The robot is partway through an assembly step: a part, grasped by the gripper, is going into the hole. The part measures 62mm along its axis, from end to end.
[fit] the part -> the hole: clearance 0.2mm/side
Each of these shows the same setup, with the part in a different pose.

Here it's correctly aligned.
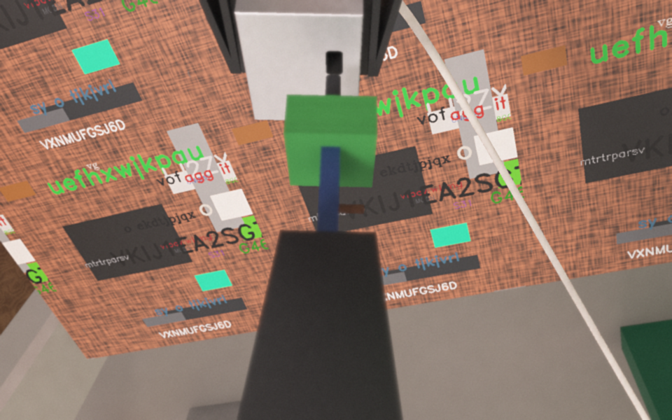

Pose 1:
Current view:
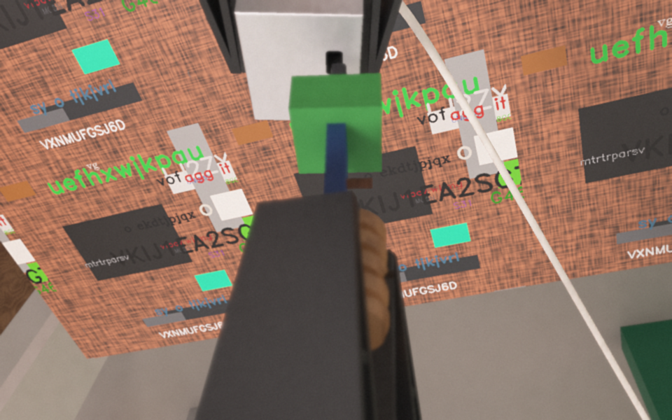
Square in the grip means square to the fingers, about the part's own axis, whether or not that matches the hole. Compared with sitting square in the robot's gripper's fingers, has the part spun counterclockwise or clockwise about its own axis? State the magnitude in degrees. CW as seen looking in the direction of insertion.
15° clockwise
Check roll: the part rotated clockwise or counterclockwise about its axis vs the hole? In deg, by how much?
4° counterclockwise
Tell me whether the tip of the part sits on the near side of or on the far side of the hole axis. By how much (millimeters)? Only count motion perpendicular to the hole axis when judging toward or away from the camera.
0.1 mm to the near side
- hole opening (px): (334, 63)
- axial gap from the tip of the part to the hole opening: 3.6 mm

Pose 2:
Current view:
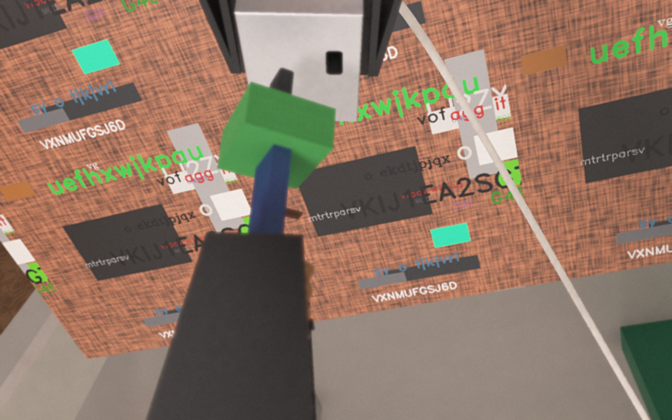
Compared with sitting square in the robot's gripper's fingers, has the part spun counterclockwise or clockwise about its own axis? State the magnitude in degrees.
26° clockwise
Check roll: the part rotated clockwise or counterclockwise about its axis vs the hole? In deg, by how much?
26° clockwise
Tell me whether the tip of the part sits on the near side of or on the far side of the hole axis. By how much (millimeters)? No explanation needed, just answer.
2.2 mm to the near side
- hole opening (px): (334, 63)
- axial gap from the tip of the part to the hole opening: 7.5 mm

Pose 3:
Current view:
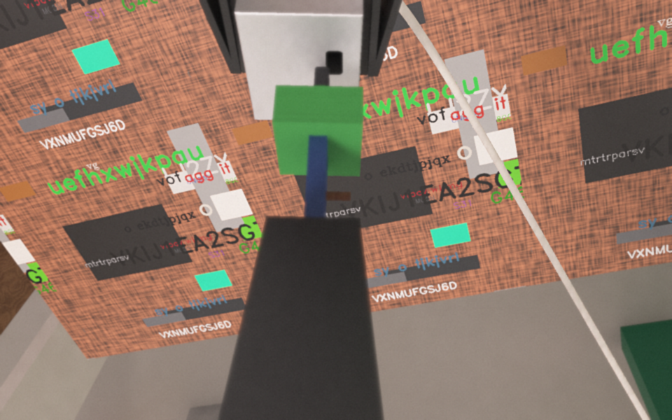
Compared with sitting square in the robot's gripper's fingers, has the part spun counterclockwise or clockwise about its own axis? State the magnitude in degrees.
0°
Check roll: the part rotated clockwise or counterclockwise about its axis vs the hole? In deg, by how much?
0°
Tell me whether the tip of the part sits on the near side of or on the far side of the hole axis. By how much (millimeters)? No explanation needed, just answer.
1.8 mm to the far side
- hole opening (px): (334, 63)
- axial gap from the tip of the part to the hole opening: 2.6 mm
